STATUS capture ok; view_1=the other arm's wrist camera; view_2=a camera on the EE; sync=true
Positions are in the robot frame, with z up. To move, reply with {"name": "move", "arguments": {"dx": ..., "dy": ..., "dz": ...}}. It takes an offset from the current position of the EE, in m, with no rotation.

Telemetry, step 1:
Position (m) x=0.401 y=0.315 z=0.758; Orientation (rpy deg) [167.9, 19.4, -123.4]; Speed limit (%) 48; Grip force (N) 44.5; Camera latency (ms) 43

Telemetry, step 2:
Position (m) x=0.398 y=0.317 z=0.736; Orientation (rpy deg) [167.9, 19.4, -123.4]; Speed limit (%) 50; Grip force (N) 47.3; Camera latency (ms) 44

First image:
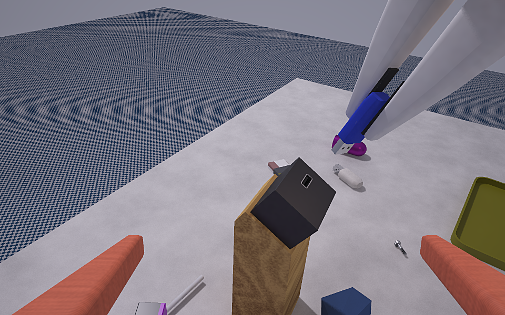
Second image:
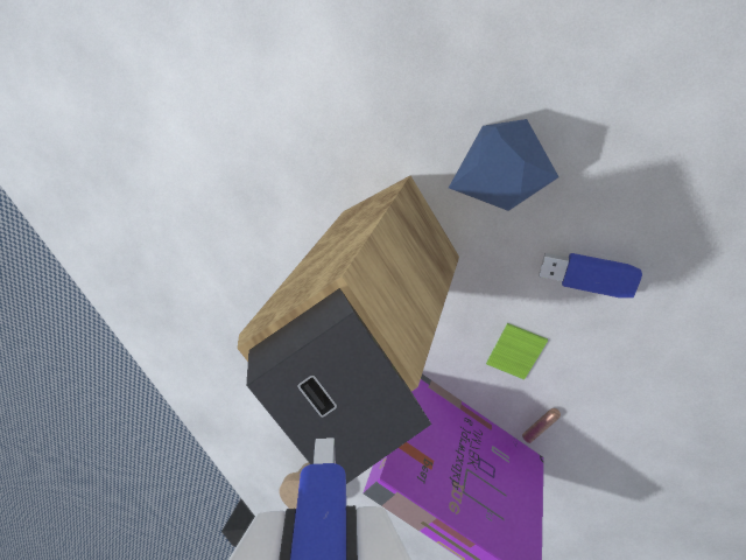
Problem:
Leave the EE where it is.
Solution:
{"name": "move", "arguments": {"dx": 0.000, "dy": 0.000, "dz": 0.000}}
